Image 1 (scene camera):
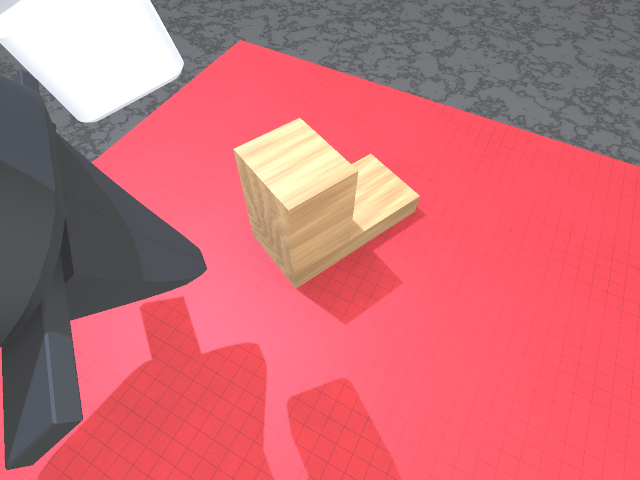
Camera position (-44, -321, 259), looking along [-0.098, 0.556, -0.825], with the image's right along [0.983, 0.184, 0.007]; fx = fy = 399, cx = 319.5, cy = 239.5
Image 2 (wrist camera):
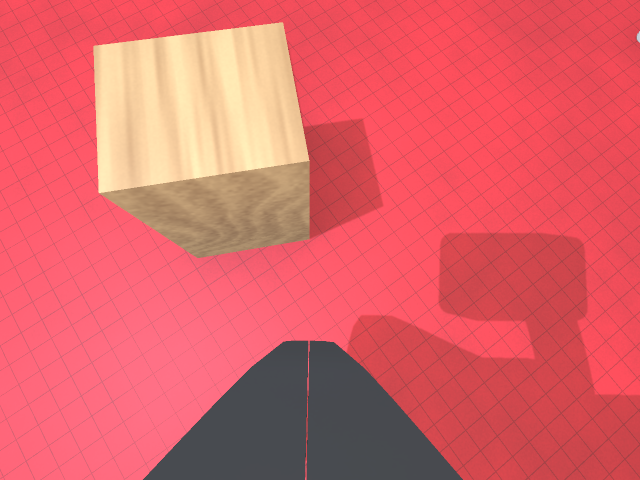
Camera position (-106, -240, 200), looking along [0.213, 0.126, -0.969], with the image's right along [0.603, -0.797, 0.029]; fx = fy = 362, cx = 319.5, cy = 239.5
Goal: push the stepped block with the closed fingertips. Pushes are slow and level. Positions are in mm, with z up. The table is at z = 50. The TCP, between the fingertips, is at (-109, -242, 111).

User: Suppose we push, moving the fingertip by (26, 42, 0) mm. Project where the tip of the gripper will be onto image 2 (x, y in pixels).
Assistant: (243, 164)

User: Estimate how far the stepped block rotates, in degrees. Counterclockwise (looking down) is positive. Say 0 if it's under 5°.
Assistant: 0

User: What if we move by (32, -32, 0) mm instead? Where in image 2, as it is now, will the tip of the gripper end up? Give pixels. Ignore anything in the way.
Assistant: (493, 320)

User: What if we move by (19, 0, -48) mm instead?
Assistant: (340, 298)

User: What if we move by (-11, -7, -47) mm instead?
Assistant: (307, 378)
